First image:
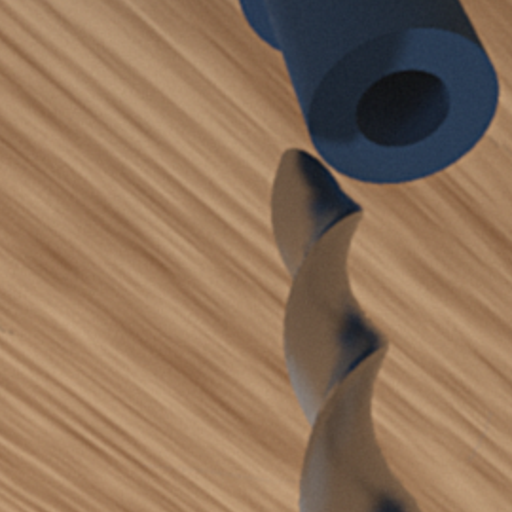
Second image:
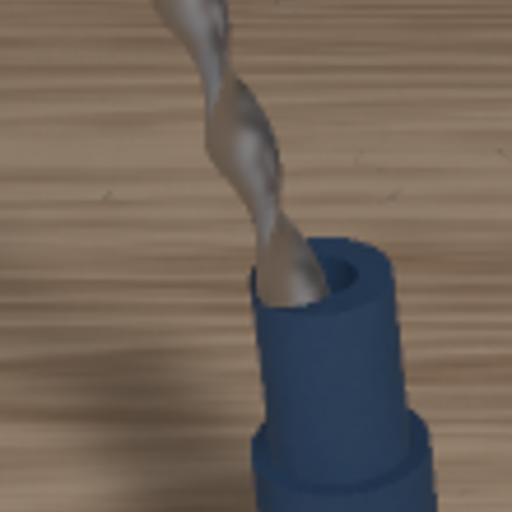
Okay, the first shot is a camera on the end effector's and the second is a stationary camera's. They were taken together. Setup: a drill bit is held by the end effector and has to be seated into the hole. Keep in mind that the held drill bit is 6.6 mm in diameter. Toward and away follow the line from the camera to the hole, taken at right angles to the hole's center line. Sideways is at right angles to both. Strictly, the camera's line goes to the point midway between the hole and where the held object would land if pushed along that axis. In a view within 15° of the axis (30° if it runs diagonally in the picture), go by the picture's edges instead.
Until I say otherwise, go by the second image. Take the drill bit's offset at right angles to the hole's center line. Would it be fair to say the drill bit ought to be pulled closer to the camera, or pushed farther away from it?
pushed
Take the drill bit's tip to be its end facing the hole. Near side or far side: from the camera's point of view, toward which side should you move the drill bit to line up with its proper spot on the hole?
Far side
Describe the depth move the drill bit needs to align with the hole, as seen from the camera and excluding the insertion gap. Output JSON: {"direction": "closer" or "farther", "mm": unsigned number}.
{"direction": "farther", "mm": 7.5}
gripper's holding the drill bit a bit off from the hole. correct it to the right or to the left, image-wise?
to the right
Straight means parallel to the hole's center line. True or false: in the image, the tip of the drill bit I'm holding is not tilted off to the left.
True
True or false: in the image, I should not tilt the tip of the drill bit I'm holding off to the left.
False
